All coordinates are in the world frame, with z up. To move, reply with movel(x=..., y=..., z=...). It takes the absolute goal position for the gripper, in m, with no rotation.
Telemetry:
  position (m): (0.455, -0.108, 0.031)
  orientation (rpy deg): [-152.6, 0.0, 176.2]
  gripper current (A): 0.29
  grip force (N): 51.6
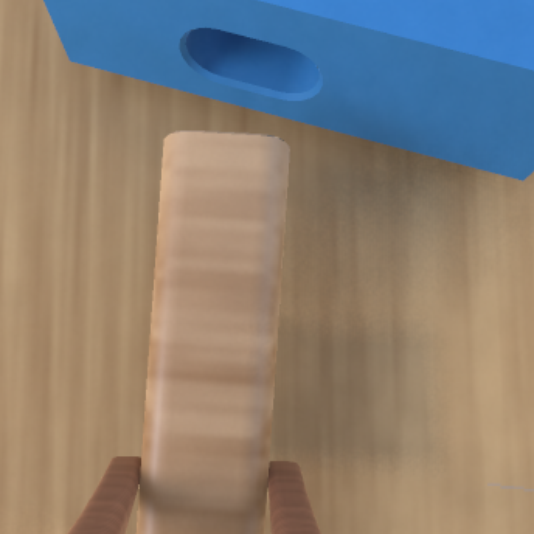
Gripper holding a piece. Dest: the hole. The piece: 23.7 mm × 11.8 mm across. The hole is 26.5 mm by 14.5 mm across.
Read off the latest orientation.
[-152.6, 0.0, 176.2]
